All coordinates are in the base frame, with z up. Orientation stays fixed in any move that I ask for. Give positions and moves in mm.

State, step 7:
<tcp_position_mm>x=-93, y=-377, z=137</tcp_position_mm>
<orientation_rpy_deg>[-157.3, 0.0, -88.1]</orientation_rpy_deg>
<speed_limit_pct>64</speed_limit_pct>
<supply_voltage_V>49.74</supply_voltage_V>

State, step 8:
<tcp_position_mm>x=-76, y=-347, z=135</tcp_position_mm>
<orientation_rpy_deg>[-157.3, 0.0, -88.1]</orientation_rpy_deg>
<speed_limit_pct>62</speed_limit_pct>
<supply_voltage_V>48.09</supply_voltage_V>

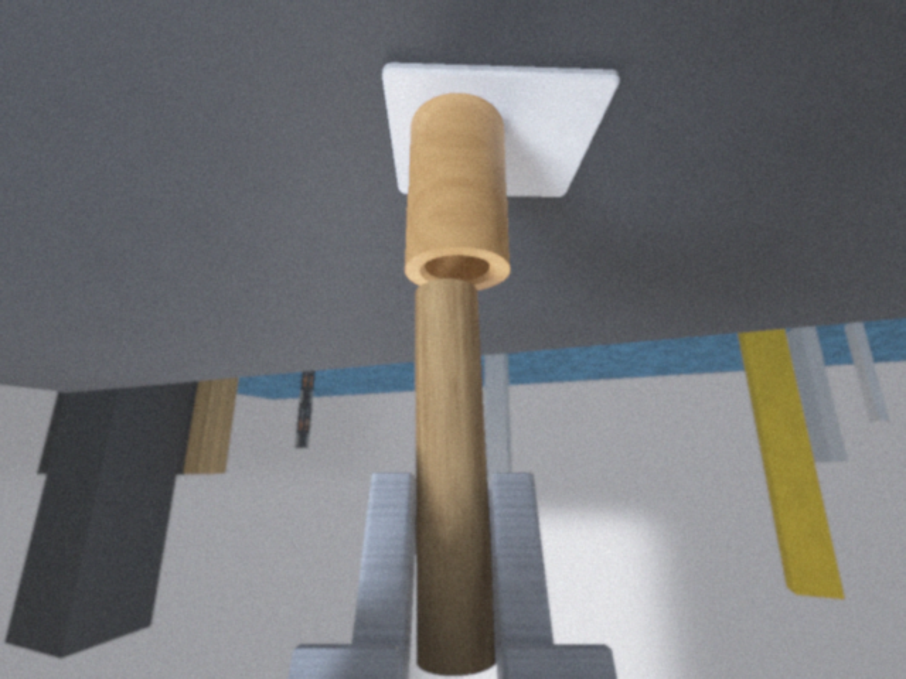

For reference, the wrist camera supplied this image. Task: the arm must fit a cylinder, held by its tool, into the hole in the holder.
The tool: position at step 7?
x=-93, y=-377, z=137
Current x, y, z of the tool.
x=-76, y=-347, z=135
